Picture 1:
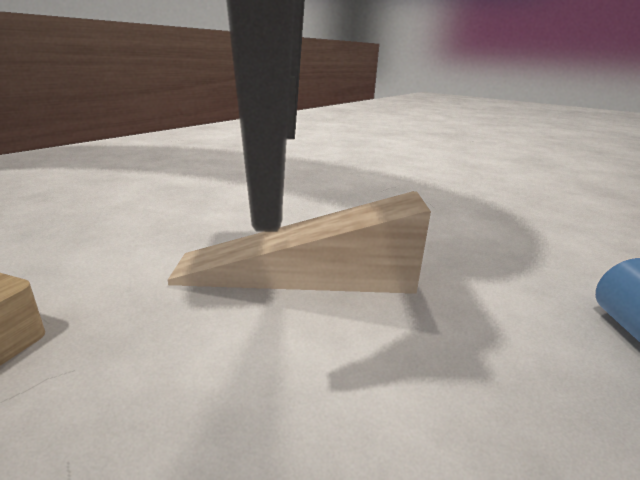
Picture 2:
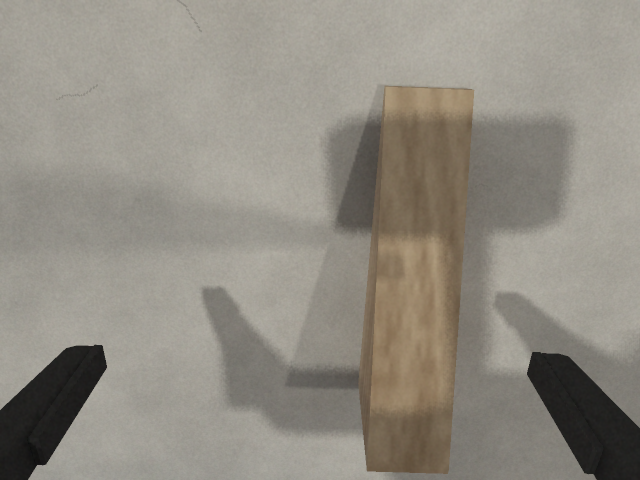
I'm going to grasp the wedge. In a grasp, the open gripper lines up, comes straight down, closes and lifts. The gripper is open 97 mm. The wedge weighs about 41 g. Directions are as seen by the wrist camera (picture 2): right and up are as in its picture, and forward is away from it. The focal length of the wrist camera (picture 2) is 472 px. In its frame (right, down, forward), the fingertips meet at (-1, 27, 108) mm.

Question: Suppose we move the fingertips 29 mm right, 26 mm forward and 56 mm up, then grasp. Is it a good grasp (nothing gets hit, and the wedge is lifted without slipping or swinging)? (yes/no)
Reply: no

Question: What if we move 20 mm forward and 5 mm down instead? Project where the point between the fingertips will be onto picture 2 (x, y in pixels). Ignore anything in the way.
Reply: (317, 360)

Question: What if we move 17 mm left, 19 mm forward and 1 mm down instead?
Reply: (254, 342)
